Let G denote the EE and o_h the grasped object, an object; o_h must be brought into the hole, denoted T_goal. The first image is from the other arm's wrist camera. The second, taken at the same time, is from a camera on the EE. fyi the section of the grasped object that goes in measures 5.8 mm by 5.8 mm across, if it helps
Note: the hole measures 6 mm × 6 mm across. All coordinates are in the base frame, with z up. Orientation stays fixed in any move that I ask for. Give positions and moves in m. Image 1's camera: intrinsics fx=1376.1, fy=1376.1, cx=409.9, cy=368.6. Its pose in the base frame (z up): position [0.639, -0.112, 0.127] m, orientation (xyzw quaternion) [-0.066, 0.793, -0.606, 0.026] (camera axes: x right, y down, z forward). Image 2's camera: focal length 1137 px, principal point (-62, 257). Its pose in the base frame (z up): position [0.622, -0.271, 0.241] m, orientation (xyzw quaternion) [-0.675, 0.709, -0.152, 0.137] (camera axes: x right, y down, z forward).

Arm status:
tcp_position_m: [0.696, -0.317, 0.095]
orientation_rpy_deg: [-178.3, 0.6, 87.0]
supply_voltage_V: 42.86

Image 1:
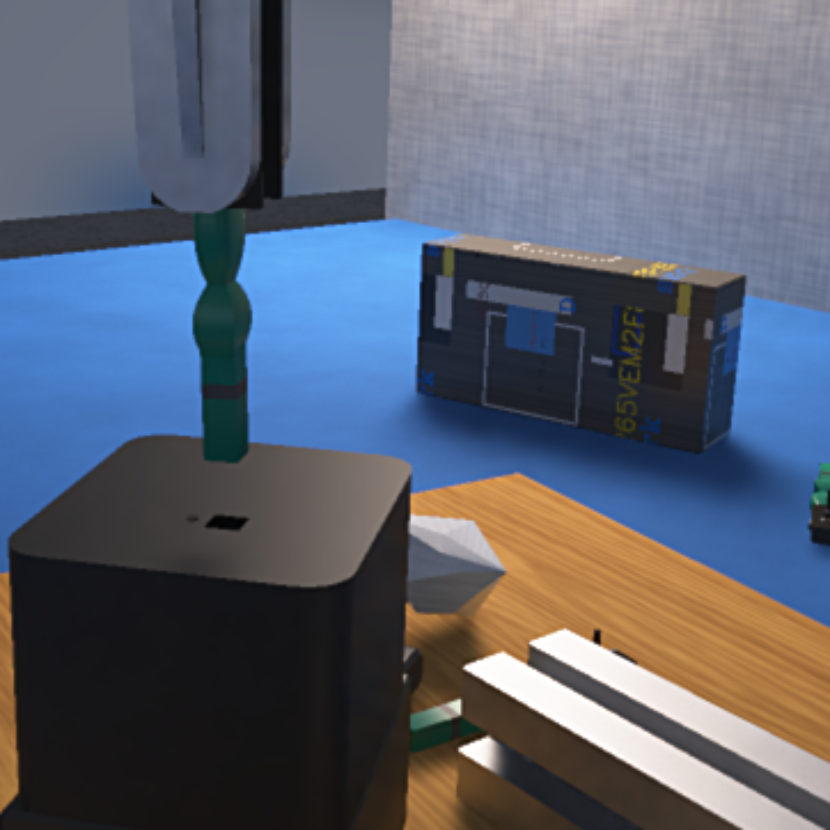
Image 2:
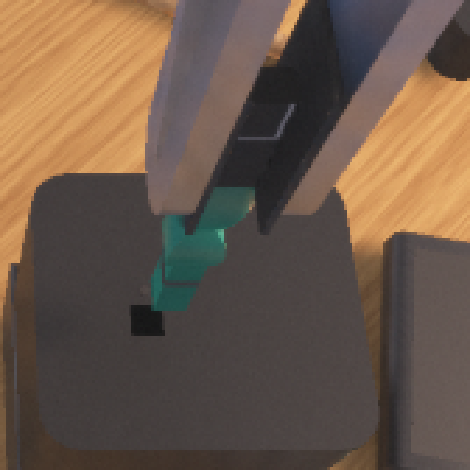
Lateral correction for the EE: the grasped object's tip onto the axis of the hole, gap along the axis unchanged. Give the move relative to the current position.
[-0.001, 0.002, 0.000]
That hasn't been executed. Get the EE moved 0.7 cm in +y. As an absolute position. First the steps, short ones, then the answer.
Now at [0.696, -0.317, 0.095]
Move by [0.000, 0.007, 0.000]
x: 0.696 + 0.000 = 0.696
y: -0.317 + 0.007 = -0.310
z: 0.095 + 0.000 = 0.095
So: [0.696, -0.310, 0.095]
